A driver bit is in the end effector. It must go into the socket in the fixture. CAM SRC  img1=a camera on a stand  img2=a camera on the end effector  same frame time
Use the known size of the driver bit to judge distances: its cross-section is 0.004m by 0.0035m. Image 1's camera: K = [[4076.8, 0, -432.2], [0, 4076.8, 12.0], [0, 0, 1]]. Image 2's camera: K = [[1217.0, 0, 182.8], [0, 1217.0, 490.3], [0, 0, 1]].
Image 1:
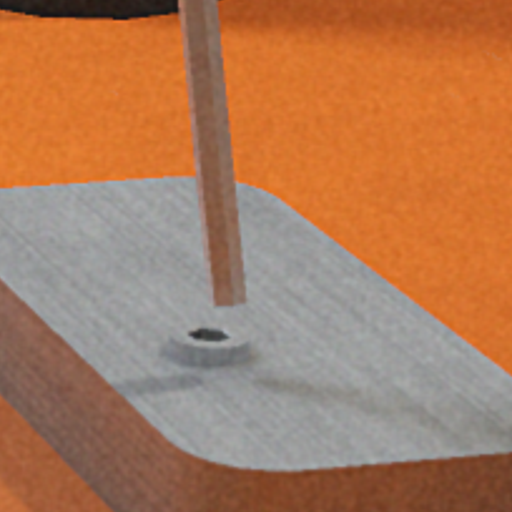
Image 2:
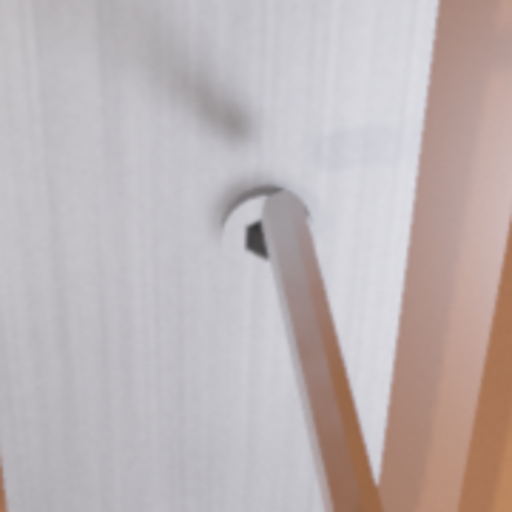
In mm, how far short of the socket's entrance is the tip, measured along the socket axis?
5.3 mm

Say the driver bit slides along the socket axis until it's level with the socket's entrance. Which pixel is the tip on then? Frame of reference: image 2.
[277, 179]

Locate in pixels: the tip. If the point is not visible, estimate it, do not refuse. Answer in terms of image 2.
[281, 207]

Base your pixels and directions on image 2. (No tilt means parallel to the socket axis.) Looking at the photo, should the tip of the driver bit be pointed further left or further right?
It should be pointed further right.

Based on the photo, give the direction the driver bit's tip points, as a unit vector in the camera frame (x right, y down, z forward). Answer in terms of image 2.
[-0.09, -0.76, 0.65]

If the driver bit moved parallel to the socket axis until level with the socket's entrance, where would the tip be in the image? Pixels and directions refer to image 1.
[225, 353]

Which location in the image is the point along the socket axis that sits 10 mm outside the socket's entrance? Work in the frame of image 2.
[273, 293]

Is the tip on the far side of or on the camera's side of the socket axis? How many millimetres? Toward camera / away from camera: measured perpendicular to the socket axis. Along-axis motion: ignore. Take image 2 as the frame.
camera's side, 5.7 mm

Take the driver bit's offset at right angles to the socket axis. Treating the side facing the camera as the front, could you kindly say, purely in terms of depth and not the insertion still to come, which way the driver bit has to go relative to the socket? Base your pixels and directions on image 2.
Toward the back

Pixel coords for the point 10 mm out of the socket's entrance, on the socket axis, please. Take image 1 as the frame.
[214, 243]

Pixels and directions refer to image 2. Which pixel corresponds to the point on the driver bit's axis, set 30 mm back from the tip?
[342, 463]

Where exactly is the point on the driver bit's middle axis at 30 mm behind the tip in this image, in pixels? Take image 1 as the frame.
[199, 16]

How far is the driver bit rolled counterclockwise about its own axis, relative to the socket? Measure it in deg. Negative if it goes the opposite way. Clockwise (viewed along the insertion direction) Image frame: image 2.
-5

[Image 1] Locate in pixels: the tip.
[228, 304]

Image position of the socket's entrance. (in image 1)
[209, 334]

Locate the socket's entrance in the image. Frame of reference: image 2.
[267, 238]

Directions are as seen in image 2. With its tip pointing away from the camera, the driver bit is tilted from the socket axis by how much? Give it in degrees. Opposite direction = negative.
-10

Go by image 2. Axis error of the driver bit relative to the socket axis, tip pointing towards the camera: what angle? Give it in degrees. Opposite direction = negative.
10
